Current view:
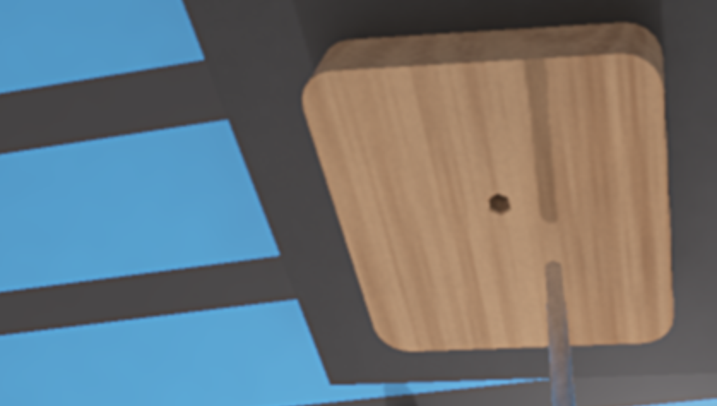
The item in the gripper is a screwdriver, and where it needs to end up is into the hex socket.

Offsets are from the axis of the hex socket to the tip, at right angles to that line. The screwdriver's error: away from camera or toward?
Away from the camera.

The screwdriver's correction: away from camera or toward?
Toward the camera.

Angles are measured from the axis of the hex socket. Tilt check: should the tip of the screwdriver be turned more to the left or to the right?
right

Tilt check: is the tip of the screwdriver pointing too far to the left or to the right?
left

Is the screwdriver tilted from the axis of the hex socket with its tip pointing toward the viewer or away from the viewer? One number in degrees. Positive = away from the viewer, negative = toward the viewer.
2

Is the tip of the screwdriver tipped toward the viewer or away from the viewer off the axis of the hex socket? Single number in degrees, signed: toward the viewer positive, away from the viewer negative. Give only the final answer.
-2

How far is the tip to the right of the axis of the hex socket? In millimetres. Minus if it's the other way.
10.4

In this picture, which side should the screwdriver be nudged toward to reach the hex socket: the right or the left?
It should be nudged toward the left.

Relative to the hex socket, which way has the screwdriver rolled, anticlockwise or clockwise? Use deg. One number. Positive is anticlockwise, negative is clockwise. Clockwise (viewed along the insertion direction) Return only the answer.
-3
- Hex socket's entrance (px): (499, 204)
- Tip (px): (553, 267)
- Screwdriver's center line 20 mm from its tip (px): (559, 345)
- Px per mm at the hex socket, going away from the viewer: 5.3
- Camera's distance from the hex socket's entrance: 15.4 cm
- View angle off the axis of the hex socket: 33 degrees
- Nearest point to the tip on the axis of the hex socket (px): (496, 216)
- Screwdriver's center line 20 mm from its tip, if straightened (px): (542, 347)
